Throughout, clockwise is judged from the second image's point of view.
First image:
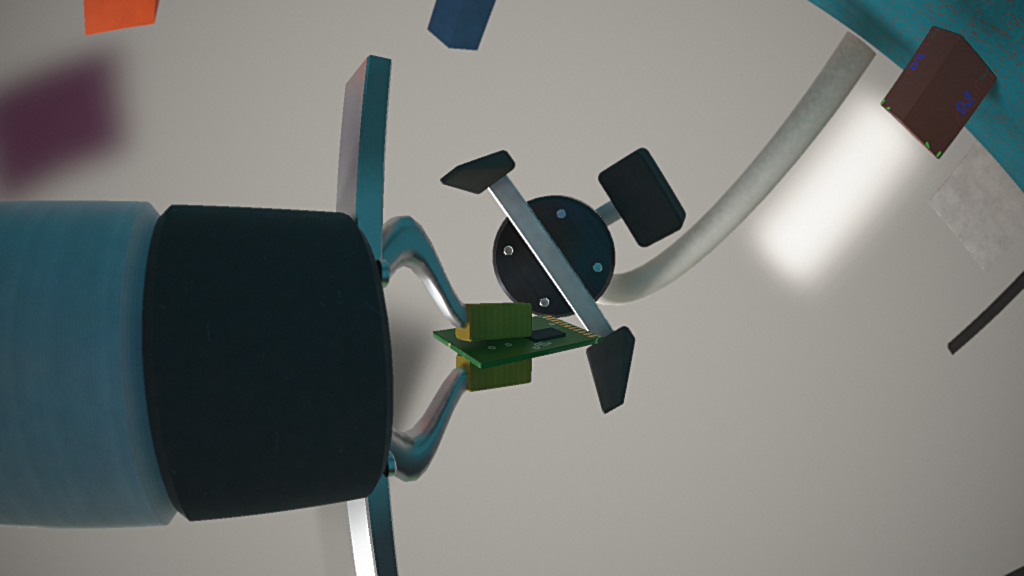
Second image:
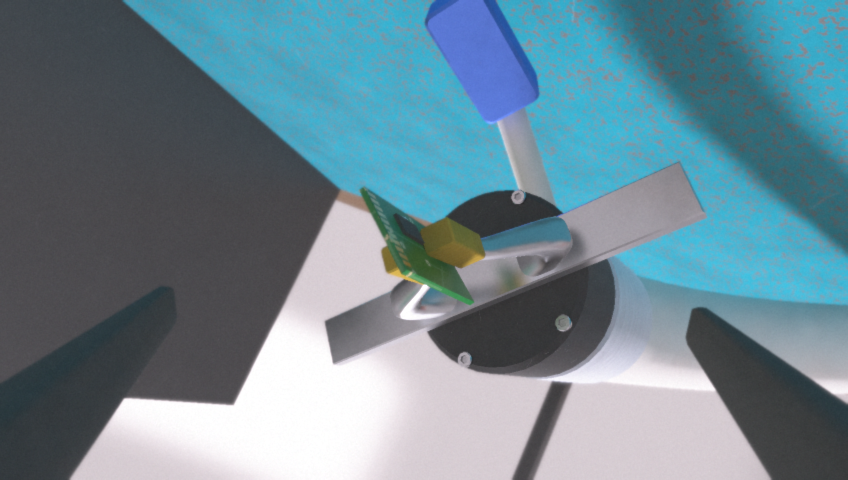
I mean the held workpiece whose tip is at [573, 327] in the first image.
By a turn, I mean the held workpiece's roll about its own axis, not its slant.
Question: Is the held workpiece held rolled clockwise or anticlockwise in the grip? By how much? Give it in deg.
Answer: Anticlockwise, 13°

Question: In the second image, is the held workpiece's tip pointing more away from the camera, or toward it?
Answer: Toward
